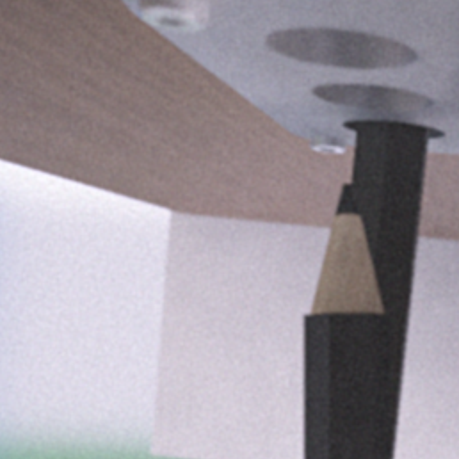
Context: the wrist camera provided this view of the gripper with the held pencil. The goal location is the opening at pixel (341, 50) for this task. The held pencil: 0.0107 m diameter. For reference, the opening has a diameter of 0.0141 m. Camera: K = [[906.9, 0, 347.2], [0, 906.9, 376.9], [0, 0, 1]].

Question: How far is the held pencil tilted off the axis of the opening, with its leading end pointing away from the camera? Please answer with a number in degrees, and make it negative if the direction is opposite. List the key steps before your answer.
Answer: If it were straight, the held pencil would be seen about 84° from end-on
It's seen about 78° from end-on
Its rear end leans 84 - 78 = 6° closer to the camera, so its leading end points farther from the camera
Answer: 6

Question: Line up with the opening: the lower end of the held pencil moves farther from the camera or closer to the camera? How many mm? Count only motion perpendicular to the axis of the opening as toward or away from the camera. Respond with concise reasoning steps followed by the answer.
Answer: Leading end at [347, 184], opening at [341, 50]
Gap along the axis ≈ 9.0 mm
Pushed straight in, it lands at [354, 109]
Its miss has a component of 56.1 px farther from the camera
Scale that way ≈ 1.97 px/mm
Offset = 56.1 / 1.97 = 28.5 mm
Answer: Closer, 28.5 mm

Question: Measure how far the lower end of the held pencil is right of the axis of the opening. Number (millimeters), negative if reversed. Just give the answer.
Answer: 1.9

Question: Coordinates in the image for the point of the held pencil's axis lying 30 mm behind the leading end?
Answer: [347, 427]

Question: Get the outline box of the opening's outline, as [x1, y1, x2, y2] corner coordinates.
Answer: [264, 27, 418, 69]

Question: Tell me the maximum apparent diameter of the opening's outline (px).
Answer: 155 px

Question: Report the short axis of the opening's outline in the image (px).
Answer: 38 px

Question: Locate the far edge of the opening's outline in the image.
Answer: [340, 67]

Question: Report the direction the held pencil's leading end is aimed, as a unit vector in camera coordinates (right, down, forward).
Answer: [0.00, -1.00, 0.00]

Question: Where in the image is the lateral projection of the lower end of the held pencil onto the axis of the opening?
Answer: [331, 151]

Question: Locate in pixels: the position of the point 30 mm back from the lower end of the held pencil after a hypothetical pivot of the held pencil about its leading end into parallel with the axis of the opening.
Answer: [323, 423]
